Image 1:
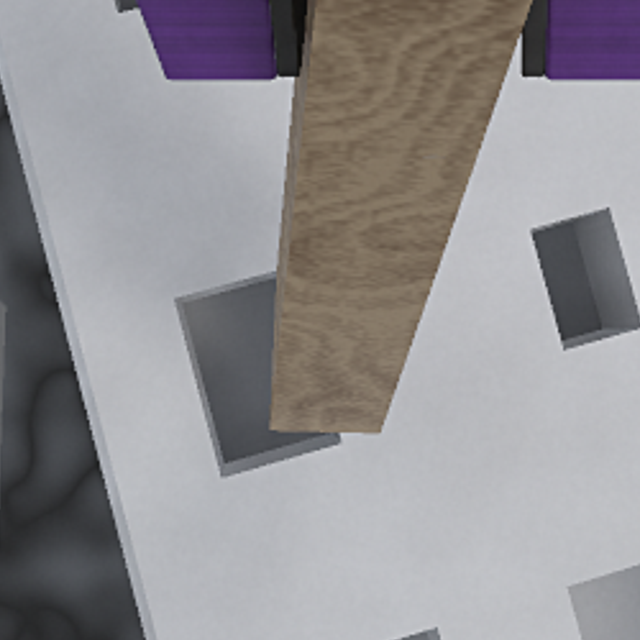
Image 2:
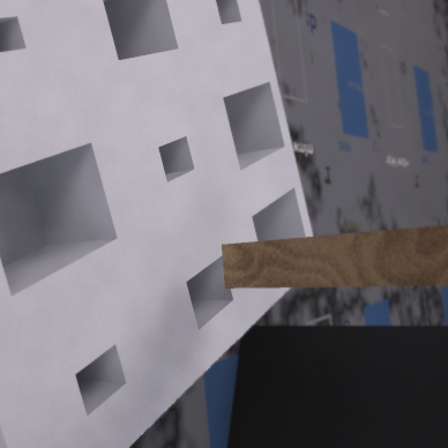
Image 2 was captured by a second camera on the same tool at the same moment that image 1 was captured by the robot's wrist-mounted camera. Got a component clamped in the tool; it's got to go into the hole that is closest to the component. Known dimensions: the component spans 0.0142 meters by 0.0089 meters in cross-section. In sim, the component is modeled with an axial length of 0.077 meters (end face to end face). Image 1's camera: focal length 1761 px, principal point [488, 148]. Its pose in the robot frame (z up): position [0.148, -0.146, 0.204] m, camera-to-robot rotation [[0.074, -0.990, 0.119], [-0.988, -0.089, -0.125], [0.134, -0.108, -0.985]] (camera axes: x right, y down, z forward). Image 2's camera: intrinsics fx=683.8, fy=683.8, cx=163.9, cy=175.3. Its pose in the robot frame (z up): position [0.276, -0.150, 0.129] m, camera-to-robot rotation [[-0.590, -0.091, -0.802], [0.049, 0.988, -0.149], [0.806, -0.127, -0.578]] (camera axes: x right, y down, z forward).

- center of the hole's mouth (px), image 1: [258, 371]
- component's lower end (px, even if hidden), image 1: [327, 349]
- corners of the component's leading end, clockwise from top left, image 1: [284, 272], [375, 276], [372, 427], [277, 425]
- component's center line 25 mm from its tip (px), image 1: [347, 248]
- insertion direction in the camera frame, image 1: [-0.13, 0.11, 0.99]
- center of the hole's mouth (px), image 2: [210, 291]
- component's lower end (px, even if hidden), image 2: [246, 264]
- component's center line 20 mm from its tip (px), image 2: [320, 260]
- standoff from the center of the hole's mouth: 10.7 mm
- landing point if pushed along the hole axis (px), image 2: [203, 266]
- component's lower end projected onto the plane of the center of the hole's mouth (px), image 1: [322, 348]
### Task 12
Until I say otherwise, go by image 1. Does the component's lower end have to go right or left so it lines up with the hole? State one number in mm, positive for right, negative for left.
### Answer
-5.6
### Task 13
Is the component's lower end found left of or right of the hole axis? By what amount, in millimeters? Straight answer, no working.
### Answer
5.6 mm right
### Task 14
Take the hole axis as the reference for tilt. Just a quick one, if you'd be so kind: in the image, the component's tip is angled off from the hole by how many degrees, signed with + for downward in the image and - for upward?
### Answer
+17°
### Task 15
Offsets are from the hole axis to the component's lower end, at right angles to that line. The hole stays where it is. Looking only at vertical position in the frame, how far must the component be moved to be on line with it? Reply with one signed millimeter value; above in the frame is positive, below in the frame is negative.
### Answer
-2.0 mm
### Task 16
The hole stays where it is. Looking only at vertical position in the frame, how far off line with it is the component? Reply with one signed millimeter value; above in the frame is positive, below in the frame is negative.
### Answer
+2.0 mm
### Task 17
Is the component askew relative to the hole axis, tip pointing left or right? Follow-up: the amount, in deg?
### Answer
1 deg left
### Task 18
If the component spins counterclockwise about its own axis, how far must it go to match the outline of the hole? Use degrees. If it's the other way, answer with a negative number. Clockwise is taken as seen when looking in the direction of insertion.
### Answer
18
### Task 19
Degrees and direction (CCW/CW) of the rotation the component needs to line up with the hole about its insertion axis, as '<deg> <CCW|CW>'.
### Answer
18 CCW
